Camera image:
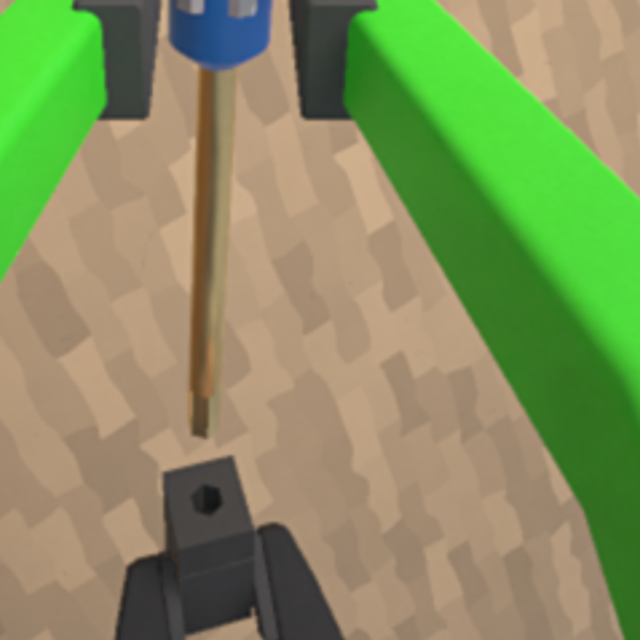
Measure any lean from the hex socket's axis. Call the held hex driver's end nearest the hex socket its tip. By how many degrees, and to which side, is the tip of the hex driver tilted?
2° to the left
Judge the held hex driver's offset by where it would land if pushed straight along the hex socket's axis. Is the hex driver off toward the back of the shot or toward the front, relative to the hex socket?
Toward the back
